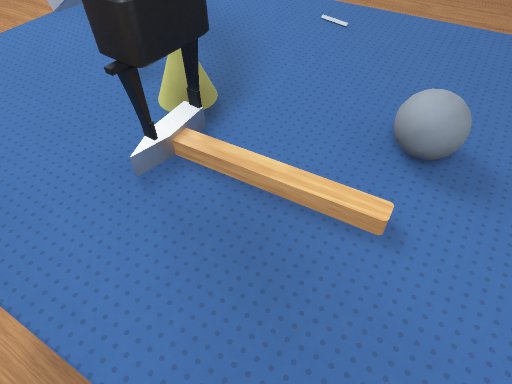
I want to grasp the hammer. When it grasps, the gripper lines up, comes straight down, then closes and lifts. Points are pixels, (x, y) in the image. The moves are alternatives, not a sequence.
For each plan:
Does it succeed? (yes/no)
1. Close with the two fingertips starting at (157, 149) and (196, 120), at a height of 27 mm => no
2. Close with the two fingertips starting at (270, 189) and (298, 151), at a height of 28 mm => no
